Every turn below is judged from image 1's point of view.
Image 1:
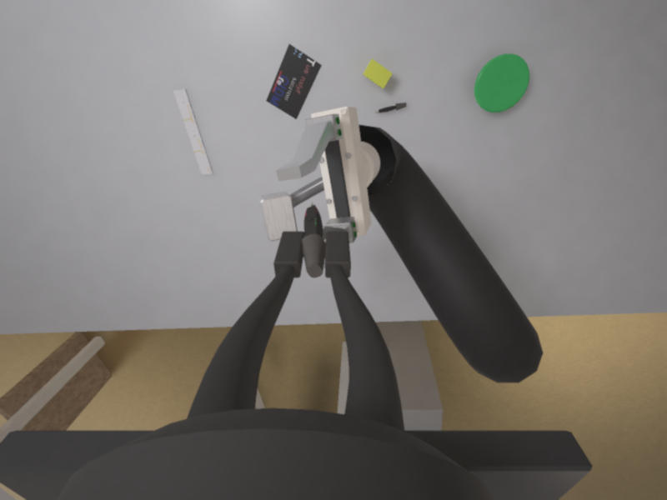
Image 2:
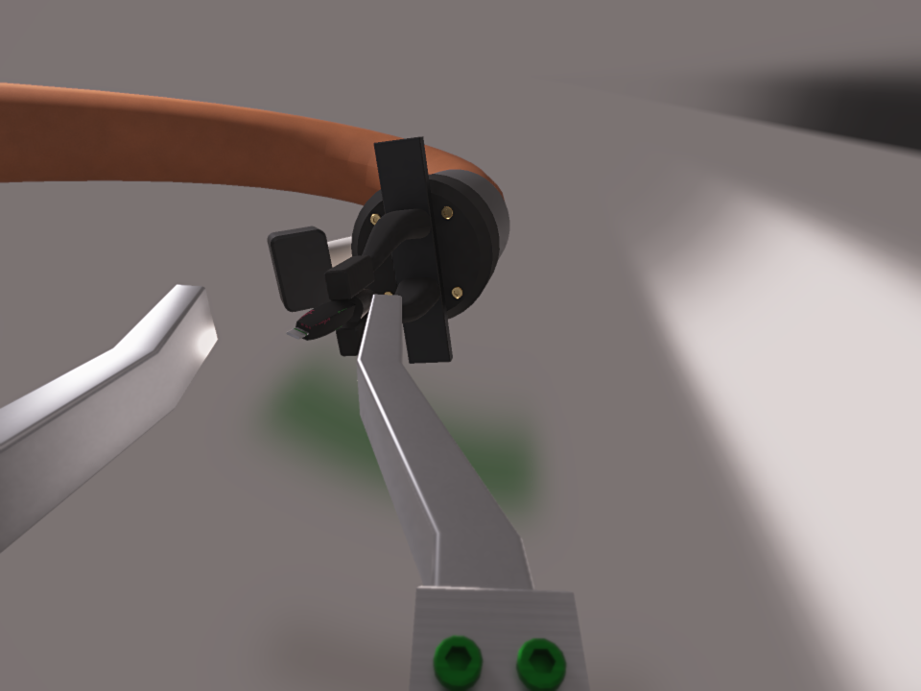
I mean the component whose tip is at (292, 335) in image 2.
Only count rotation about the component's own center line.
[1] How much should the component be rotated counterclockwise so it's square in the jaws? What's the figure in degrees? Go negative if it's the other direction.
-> -25.0
